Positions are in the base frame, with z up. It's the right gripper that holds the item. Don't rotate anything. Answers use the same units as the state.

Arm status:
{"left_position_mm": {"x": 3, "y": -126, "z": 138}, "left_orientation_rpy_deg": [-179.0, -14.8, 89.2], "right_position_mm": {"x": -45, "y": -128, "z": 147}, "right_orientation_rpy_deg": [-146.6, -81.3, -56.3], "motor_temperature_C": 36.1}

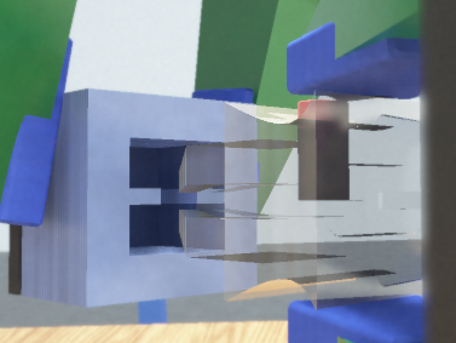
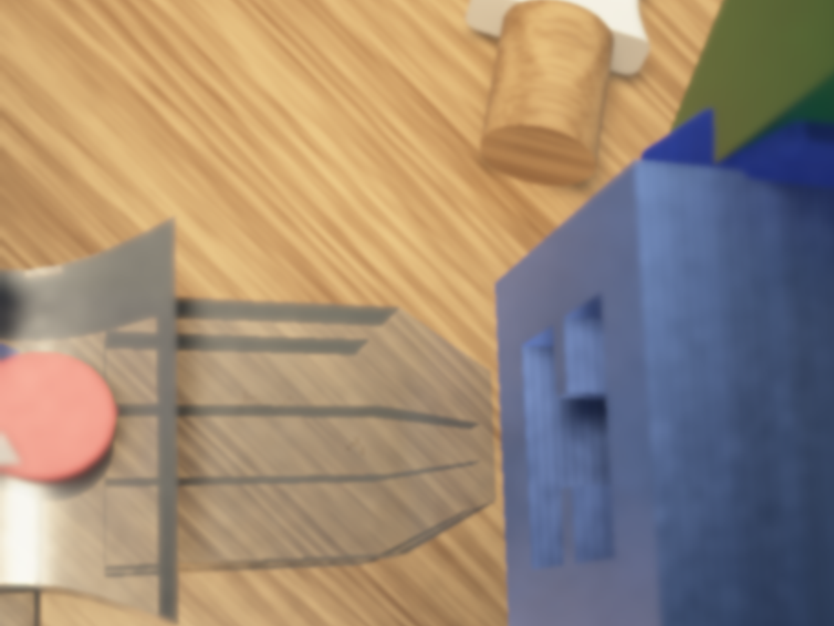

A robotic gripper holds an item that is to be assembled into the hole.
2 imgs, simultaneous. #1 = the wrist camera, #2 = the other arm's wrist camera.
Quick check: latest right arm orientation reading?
[-146.6, -81.3, -56.3]

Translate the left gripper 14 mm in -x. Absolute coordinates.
{"x": -11, "y": -126, "z": 138}
